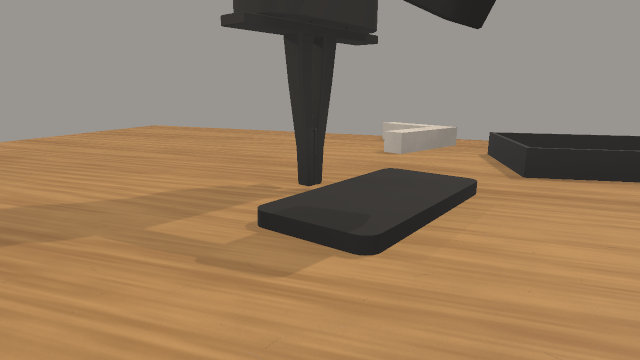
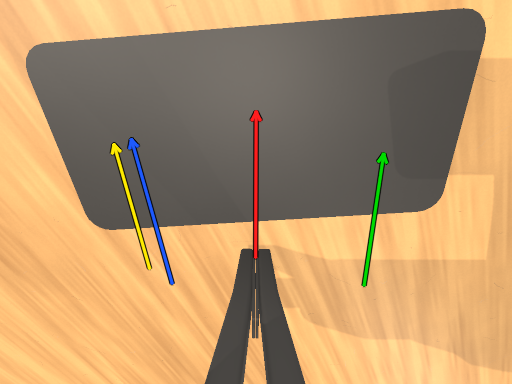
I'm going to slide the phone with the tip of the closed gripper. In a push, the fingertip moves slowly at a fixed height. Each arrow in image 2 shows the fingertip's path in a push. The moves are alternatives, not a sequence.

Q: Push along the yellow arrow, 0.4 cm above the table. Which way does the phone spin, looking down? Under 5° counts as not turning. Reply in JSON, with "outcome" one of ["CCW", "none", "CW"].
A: {"outcome": "CW"}

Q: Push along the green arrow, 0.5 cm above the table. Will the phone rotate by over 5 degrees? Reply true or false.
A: true

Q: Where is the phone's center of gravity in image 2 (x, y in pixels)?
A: (256, 136)
